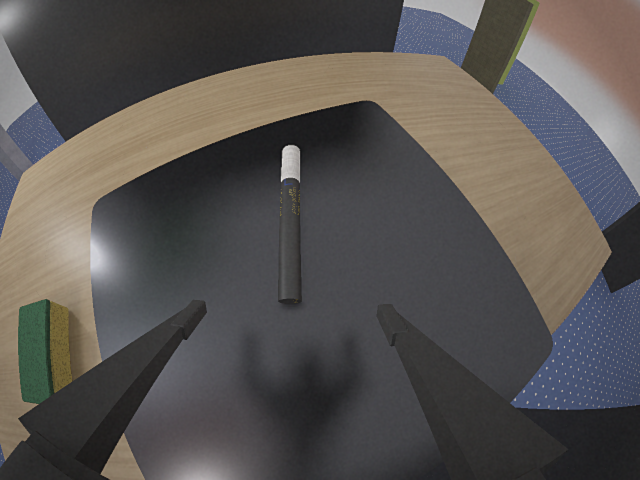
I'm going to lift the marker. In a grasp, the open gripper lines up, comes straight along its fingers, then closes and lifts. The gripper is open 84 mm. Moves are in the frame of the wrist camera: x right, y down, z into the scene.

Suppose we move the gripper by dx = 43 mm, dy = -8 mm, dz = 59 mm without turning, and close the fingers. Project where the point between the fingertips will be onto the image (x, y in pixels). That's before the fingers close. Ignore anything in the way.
(361, 277)

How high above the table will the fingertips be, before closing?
9 mm

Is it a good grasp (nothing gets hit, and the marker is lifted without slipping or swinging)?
No.

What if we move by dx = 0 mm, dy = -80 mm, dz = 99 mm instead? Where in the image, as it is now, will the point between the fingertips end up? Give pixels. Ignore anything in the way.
(303, 186)

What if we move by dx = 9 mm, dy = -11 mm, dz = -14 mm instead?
(307, 295)
